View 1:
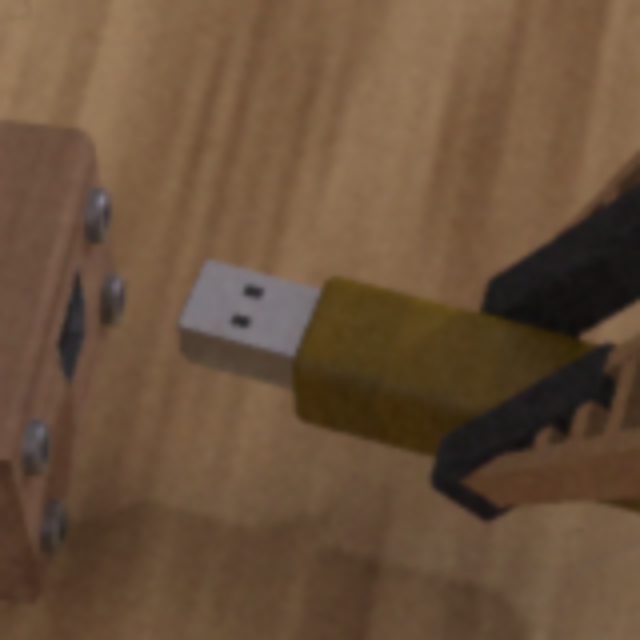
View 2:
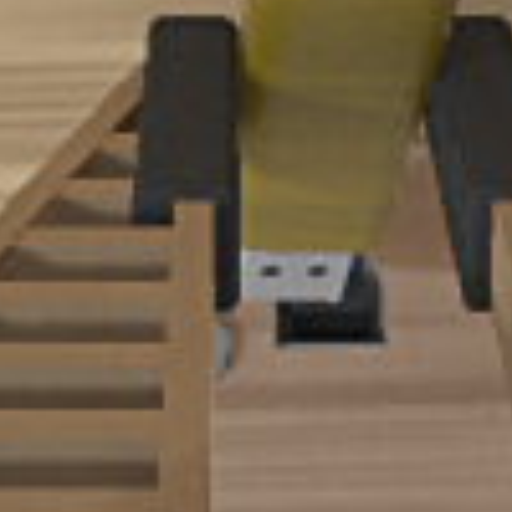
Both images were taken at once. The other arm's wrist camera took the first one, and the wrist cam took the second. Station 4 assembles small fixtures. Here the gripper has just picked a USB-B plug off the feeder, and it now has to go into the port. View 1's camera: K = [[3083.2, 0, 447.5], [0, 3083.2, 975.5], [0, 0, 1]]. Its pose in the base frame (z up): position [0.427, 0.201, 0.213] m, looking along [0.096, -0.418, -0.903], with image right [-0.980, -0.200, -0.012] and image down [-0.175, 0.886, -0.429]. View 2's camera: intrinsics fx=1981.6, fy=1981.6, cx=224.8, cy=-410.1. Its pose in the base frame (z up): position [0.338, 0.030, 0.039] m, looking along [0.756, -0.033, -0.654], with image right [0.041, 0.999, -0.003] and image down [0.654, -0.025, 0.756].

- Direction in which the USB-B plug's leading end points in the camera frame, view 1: [-0.95, -0.28, 0.13]
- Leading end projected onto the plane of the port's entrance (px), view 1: x=77, y=301
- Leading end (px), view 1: x=192, y=315

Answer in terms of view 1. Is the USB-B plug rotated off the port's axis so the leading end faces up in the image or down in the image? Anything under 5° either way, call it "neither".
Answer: Up

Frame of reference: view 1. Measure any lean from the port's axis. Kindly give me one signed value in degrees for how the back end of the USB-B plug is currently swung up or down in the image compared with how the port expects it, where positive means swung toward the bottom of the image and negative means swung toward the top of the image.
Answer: +7°
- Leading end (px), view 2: x=286, y=255
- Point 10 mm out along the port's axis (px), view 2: x=323, y=246
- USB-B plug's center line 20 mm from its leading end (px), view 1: x=393, y=369

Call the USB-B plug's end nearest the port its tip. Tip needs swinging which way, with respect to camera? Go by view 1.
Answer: Toward the camera.
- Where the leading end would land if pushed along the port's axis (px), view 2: x=294, y=308
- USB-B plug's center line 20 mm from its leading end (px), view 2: x=313, y=139
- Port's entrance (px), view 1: x=72, y=332

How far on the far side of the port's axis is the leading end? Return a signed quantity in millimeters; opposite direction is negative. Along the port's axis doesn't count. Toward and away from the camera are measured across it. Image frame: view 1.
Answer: +0.8
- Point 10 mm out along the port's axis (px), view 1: x=175, y=345
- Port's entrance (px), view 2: x=328, y=295

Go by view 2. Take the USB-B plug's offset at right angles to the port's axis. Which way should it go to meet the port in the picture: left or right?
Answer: Right

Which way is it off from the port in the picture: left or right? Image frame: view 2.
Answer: Left
